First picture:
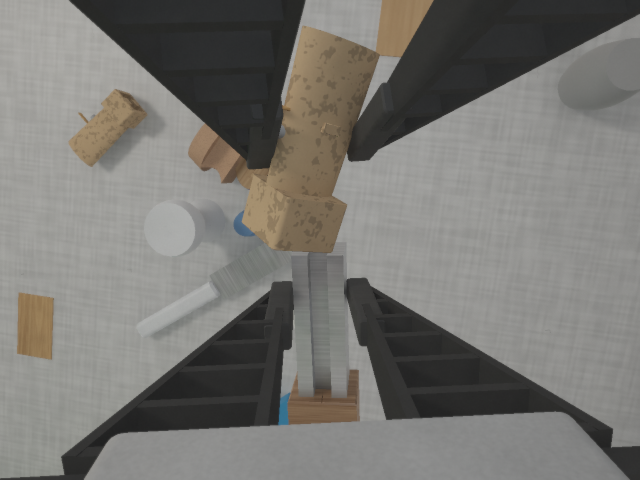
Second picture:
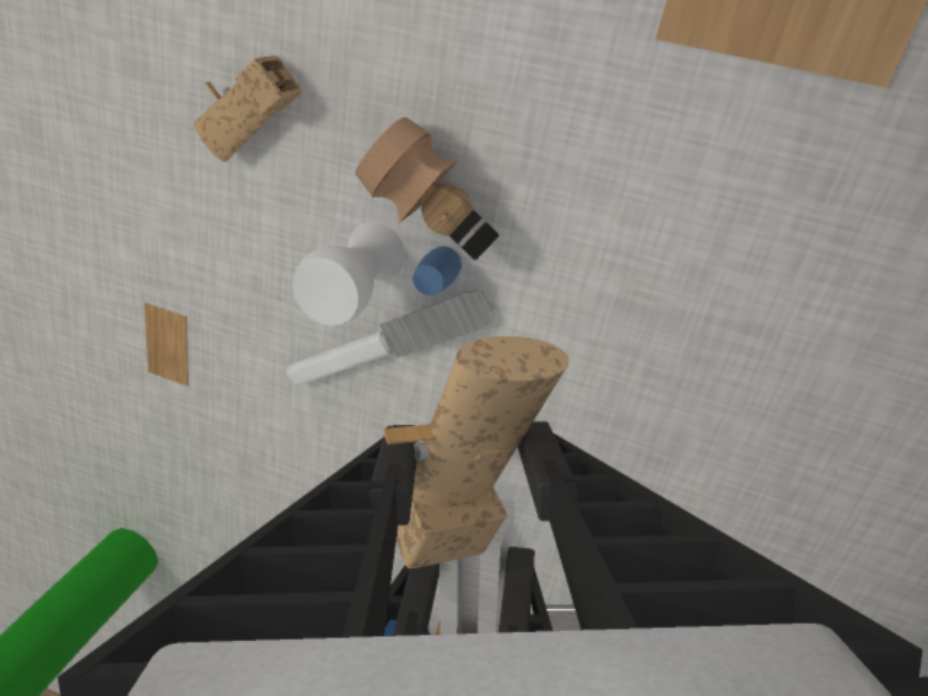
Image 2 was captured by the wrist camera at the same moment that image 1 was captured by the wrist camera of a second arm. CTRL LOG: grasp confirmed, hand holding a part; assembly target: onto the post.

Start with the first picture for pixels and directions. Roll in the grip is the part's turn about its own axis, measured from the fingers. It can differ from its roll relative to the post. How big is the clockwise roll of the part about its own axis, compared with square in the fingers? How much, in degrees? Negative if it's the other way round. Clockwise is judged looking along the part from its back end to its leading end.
-22
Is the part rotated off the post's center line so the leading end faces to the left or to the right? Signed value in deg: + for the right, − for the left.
-18
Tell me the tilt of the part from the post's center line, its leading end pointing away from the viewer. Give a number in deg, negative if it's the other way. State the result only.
4
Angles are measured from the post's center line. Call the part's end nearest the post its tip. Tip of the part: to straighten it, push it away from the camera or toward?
Toward
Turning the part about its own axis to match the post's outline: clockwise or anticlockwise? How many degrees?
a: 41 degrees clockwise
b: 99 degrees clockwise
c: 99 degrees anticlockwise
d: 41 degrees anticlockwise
a
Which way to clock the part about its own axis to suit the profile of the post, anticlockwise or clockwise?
clockwise
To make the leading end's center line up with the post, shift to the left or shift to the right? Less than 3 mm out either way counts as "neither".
right
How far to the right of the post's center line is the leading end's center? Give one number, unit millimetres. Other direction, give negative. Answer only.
-10.9
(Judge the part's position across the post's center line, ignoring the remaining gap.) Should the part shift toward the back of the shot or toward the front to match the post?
Toward the back
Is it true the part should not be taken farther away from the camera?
No
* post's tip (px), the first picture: (319, 248)
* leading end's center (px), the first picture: (286, 237)
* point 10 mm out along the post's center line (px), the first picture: (318, 220)
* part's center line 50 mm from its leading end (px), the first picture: (332, 78)
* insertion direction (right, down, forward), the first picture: [0.04, 0.97, 0.25]
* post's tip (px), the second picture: (477, 516)
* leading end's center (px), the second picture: (431, 523)
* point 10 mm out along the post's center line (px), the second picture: (478, 490)
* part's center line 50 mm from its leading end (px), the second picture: (497, 392)
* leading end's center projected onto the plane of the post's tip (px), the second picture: (432, 541)
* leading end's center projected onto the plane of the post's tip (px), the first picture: (287, 258)
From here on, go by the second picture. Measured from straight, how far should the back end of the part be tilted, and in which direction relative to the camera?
7°, away from the camera
